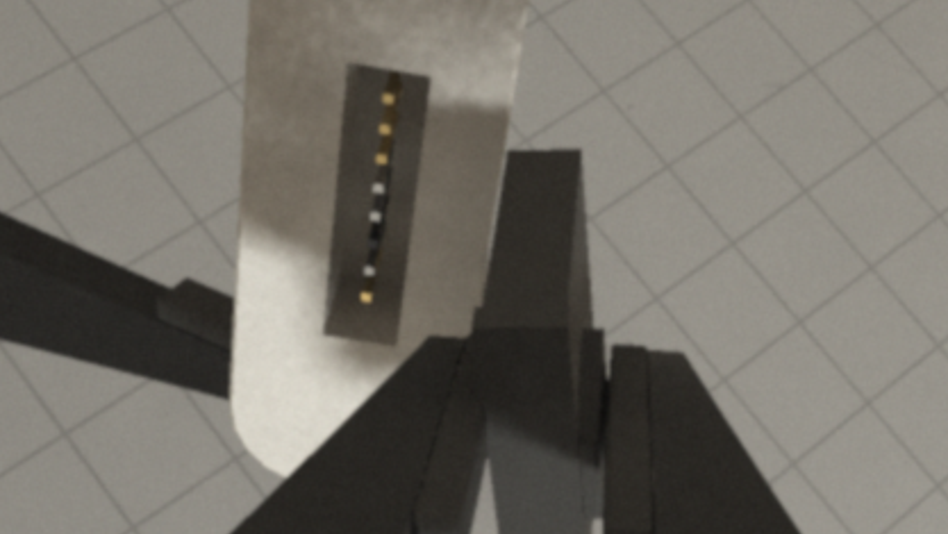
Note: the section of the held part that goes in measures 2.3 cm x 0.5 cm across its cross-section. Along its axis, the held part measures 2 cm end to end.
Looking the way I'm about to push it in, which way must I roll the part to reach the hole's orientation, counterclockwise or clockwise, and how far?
Clockwise, 13°.

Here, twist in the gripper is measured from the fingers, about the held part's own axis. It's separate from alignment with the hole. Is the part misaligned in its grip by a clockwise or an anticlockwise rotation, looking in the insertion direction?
Anticlockwise

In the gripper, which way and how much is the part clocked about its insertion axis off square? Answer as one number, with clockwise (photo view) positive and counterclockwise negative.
-6°

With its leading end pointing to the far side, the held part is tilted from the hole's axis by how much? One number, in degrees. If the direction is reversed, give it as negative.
-2

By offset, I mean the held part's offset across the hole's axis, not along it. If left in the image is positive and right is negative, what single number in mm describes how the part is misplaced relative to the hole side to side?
-13.9 mm

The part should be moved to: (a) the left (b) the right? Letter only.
a

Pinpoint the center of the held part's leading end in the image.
[556, 283]

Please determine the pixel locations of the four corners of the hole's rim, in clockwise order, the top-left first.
[347, 62], [431, 76], [396, 346], [322, 335]

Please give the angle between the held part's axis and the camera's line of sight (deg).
37

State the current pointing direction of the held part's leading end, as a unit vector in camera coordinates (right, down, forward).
[0.04, -0.61, 0.80]

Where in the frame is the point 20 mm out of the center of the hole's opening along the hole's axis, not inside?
[325, 386]

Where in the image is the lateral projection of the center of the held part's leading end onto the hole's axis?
[365, 243]

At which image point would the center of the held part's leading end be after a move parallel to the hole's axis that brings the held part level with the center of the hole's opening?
[559, 253]
